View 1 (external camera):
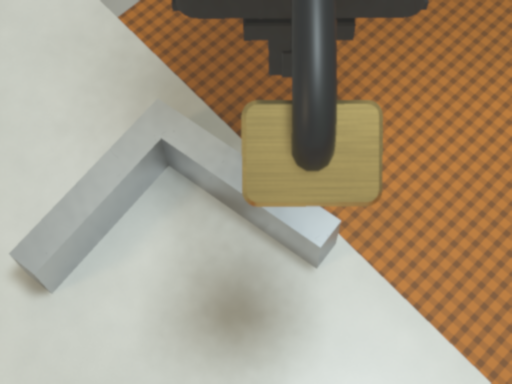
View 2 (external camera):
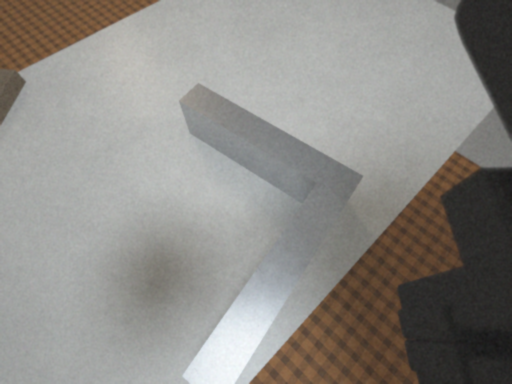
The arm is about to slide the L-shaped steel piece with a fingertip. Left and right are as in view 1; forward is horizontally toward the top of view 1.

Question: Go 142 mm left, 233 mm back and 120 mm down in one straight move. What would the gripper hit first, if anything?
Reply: The table
